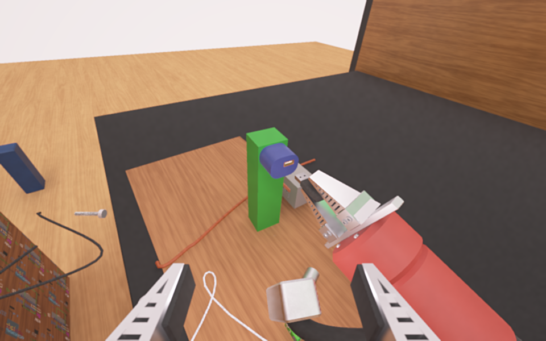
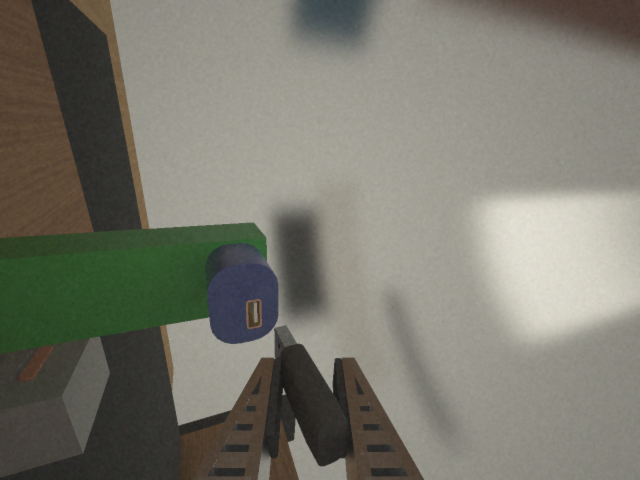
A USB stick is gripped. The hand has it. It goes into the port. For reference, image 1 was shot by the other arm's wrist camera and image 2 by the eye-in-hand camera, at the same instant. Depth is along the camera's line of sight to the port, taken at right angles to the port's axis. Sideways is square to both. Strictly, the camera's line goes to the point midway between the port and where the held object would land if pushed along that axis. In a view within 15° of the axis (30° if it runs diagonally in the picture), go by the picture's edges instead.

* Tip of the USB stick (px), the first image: (299, 175)
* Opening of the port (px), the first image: (288, 163)
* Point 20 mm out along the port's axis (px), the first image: (298, 173)
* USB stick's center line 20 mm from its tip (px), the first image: (310, 186)
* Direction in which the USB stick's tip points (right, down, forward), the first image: [-0.49, -0.54, 0.69]
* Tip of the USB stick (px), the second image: (280, 340)
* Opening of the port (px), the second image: (254, 314)
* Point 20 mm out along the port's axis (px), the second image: (264, 342)
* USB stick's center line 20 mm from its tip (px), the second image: (301, 382)
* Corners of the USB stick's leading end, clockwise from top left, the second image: (273, 327), (286, 324), (286, 353), (274, 356)
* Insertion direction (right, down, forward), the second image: [-0.36, -0.30, 0.88]
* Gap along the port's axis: 27 mm
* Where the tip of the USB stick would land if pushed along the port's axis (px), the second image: (263, 303)
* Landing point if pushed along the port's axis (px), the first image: (285, 161)
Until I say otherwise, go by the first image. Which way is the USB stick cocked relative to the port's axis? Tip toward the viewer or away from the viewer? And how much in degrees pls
1 deg away
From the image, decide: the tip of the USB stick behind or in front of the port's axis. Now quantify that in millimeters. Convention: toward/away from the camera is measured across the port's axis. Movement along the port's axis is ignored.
6 mm in front
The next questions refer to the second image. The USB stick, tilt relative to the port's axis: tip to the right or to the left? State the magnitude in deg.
2 deg left
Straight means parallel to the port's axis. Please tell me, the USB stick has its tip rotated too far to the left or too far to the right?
Too far to the left.
